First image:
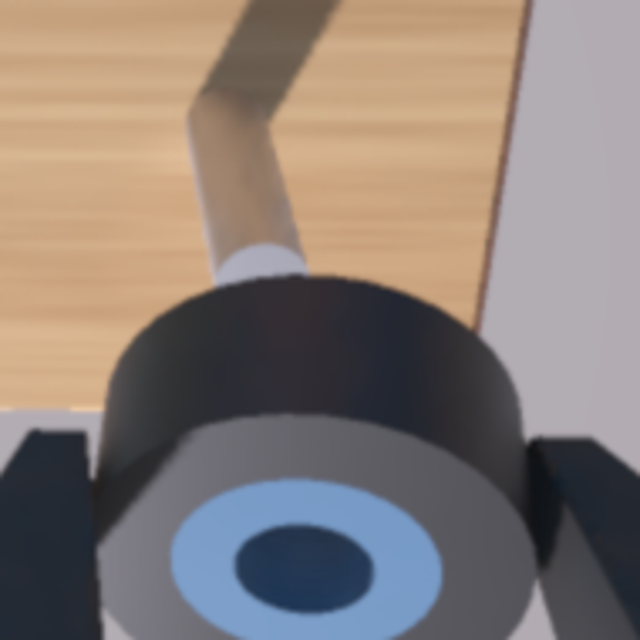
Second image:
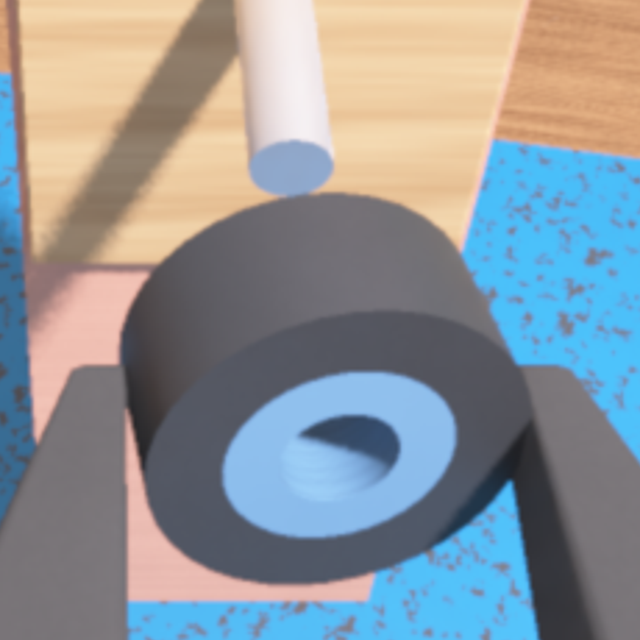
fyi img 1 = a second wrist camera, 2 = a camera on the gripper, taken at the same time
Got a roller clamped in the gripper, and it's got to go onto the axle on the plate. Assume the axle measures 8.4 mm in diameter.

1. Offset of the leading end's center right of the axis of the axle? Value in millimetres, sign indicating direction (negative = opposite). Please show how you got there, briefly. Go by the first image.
Leading end at (308, 419), axle at (262, 285)
Gap along the axis ≈ 19.6 mm
Pushed straight on, it lands at (276, 290)
Its miss has a component of 12.8 px right
Scale that way ≈ 11.52 px/mm
Offset = 12.8 / 11.52 = 1.1 mm
Answer: 1.1

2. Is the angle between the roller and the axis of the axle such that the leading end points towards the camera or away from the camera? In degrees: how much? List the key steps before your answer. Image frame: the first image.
Leading end at (308, 419)
10 mm back along its center line: (305, 515)
If it were straight, that would be at (327, 497)
The difference has a component of 15.2 px away from the camera
At about 10.6 px/mm, that's 15.2 / 10.6 = 1.4 mm
Its tail end leans asin(1.4 / 10) = 8° that way, so its leading end points towards the camera
Answer: towards, 8 degrees

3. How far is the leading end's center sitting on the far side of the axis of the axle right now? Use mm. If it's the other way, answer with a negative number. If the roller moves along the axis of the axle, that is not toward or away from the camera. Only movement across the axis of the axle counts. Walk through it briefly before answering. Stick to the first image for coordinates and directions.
The first image: leading end at (308, 419), axle at (262, 285)
The second image: leading end at (295, 329), axle at (291, 168)
Let g be the gap along the axis, d the offset away from the first image's camera, and s the offset to the right in the first image
s ≈ 1.1 mm
In the first image it looks 11.1 mm out along the axis: 0.53 g + 0.85 d - 0.01 s = 11.1
In the second image it looks 14.3 mm out along the axis: 0.75 g - 0.66 d + 0.08 s = 14.3
Solving: g = 19.7 mm, d = 0.8 mm
Answer: 0.8
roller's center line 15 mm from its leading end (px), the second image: (338, 455)
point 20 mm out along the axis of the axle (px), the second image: (309, 335)
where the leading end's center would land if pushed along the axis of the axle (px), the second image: (278, 165)

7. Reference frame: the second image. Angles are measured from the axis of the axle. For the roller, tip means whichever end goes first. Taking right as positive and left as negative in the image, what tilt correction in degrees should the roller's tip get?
10°

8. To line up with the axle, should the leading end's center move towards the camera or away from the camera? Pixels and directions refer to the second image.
away

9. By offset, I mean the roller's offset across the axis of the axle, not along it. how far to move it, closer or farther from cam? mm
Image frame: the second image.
farther, 0.7 mm
